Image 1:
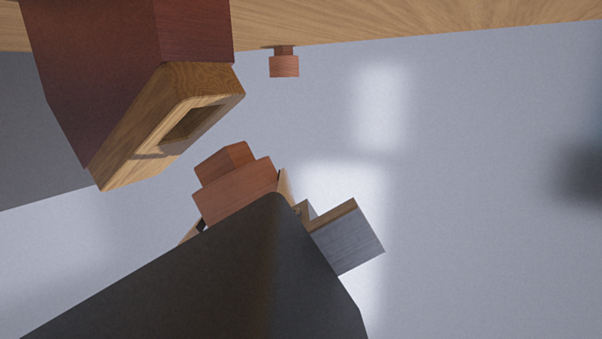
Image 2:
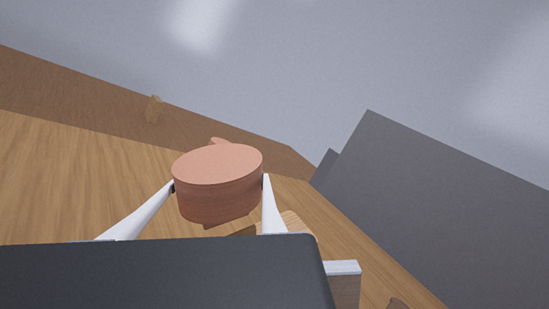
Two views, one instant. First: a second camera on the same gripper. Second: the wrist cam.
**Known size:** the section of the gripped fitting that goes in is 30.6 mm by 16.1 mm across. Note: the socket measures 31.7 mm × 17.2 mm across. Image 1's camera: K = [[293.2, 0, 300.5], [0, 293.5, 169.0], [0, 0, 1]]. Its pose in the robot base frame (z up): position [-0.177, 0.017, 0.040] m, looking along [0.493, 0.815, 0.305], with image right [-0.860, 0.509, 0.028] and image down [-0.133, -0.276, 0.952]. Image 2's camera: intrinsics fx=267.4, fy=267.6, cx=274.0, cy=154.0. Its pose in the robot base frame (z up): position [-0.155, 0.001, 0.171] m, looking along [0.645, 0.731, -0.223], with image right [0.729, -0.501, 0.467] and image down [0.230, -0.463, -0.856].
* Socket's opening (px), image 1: (190, 125)
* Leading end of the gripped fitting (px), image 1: (218, 154)
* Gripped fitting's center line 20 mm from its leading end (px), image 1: (235, 186)
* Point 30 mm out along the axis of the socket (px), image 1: (222, 185)
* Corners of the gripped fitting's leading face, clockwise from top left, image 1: (194, 167), (224, 146), (244, 140), (214, 160)
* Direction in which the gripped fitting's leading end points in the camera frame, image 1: [-0.45, -0.89, -0.02]
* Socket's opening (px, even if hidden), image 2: (206, 269)
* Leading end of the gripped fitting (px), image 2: (223, 215)
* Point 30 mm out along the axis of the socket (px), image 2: (199, 234)
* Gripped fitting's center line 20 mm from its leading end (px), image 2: (221, 191)
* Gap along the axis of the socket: 11.0 mm
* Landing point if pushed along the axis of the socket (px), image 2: (224, 226)
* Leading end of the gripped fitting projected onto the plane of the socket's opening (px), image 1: (209, 136)
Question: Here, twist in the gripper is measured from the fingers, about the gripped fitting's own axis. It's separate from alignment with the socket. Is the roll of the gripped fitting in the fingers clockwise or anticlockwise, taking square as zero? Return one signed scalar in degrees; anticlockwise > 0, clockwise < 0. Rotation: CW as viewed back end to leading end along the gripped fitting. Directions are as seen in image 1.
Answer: 27.5
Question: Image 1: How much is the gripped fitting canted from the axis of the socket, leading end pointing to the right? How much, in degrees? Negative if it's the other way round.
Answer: 1.5
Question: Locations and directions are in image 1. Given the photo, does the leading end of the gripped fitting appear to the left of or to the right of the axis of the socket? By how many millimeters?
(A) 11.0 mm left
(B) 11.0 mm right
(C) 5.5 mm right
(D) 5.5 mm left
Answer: C
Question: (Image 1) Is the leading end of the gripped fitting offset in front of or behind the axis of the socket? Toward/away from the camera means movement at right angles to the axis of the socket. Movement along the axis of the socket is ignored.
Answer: Behind
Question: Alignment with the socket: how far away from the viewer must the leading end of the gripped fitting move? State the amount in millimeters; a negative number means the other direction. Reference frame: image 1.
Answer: -32.8
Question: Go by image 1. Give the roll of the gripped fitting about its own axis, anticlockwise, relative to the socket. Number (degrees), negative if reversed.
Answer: -0.7
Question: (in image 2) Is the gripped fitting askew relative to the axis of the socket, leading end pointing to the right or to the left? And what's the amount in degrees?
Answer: 2.2 degrees left
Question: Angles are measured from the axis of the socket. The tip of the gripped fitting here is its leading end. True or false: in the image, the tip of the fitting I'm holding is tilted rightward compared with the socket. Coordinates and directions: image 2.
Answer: False
